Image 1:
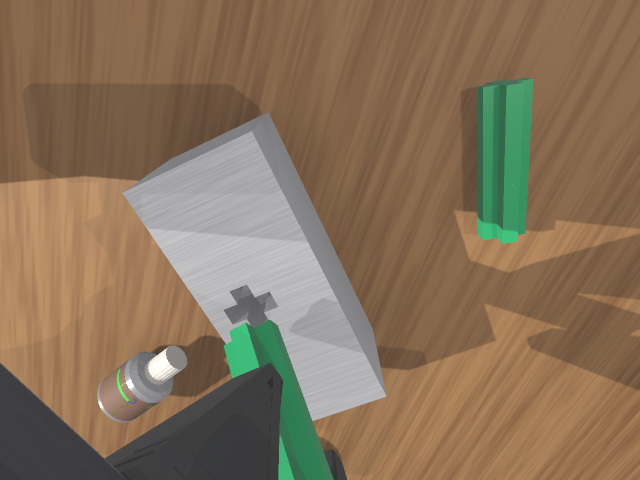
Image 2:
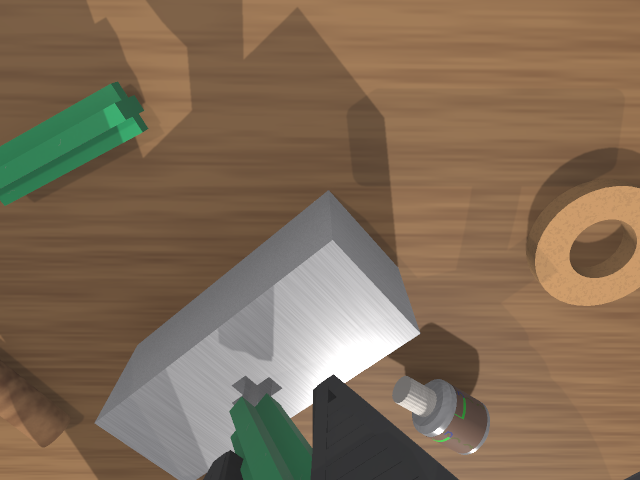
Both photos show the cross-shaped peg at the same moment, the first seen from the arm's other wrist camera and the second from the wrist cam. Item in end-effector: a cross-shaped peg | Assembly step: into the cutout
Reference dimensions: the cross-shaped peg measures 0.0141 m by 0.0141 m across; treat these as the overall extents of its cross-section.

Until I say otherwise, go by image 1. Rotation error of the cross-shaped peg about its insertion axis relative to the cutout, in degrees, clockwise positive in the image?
-3
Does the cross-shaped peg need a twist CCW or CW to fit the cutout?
It needs a 3° twist CW.
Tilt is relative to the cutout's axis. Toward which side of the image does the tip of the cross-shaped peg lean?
Left
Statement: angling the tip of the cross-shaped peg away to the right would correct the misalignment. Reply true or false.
true
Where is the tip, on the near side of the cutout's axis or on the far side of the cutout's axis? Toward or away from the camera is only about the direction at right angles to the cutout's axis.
far side
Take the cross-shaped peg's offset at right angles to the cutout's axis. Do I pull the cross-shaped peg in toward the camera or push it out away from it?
Pull it in toward the camera, 1.0 mm.
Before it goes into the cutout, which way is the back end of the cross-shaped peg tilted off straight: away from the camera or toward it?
The back end is tilted 19° away from the camera.
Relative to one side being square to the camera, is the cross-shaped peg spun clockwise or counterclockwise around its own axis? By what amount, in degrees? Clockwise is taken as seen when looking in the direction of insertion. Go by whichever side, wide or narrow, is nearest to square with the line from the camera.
21° counterclockwise
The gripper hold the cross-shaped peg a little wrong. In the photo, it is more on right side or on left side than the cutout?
Right side
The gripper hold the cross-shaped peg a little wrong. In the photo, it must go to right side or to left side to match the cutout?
Left side
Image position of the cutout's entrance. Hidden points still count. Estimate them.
[250, 308]
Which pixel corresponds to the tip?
[251, 335]
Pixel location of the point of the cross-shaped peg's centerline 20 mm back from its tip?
[273, 407]
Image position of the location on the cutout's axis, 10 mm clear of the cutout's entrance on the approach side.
[245, 329]
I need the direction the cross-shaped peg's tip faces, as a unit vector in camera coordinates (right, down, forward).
[-0.36, -0.73, 0.58]
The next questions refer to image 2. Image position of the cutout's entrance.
[256, 395]
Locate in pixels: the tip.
[255, 420]
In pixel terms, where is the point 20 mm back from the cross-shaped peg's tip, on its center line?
[270, 449]
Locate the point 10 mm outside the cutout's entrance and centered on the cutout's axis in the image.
[252, 423]
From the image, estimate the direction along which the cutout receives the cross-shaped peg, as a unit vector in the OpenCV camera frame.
[-0.01, -0.43, 0.90]
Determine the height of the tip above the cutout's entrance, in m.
0.0106
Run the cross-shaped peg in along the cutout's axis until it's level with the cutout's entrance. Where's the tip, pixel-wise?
[259, 390]
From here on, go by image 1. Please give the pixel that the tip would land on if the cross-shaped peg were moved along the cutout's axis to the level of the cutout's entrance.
[256, 312]
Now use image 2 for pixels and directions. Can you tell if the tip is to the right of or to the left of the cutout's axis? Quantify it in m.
0.0006 m right
